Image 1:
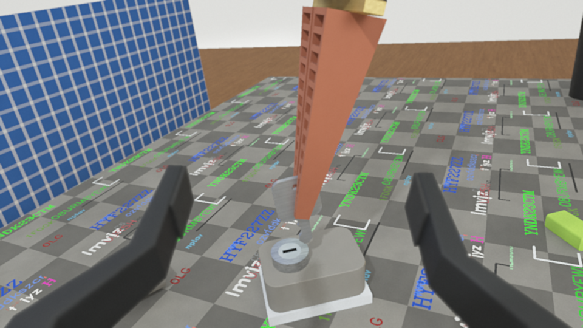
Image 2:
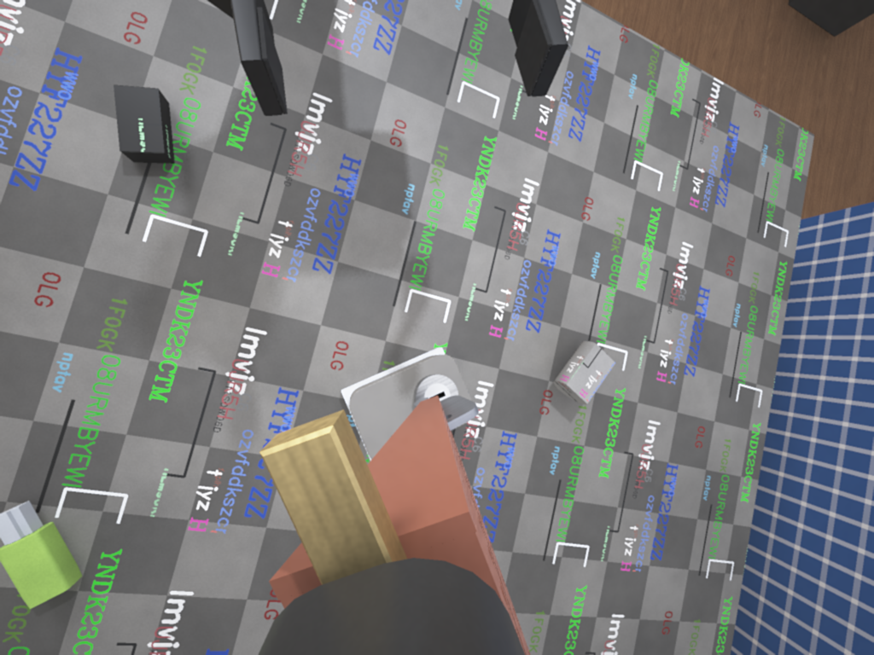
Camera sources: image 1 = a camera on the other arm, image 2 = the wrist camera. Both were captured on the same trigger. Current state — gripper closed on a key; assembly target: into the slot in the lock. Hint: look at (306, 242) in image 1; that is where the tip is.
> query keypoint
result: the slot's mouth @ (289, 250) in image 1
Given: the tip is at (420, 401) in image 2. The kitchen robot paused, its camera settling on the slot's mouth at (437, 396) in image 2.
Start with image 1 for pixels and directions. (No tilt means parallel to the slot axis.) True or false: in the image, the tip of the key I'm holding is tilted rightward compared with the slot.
True
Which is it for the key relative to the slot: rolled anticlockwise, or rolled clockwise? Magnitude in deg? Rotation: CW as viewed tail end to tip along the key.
0°
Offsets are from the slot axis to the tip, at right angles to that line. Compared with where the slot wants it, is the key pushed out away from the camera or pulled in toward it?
Pulled in
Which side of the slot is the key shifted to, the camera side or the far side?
The camera side, 1.4 mm.
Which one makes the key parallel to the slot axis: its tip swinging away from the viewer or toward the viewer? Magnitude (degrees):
7° away
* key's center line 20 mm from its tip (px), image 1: (300, 215)
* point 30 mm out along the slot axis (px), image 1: (285, 214)
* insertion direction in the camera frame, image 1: [0.09, 0.85, 0.51]
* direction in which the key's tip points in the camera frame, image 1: [0.19, 0.90, 0.40]
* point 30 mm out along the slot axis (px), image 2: (452, 402)
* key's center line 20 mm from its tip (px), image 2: (432, 409)
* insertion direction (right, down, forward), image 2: [-0.23, 0.10, 0.97]
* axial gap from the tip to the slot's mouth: 7.1 mm
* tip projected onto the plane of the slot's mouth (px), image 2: (417, 400)
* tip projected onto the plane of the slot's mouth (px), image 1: (307, 250)
